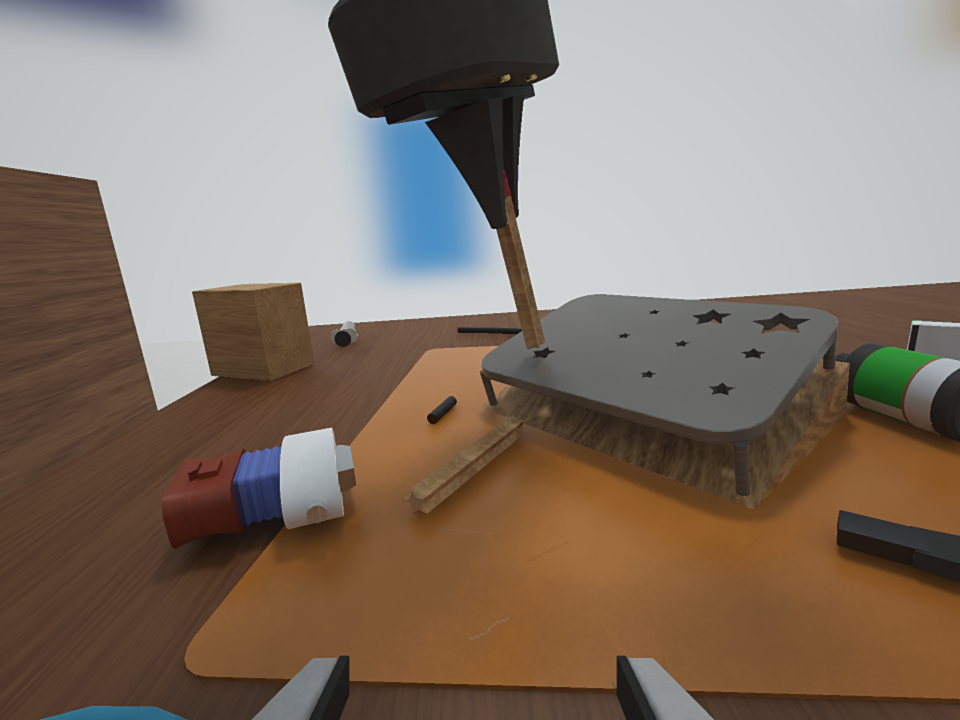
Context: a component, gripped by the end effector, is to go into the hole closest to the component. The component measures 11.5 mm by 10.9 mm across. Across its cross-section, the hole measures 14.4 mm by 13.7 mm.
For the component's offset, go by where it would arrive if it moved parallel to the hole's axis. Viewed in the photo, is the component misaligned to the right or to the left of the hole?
Left
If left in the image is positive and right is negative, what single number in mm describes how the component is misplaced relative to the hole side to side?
+3.2 mm
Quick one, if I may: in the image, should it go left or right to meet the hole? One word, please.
right
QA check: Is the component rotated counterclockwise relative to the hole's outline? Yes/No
Yes
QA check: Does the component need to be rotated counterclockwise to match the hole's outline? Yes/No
No
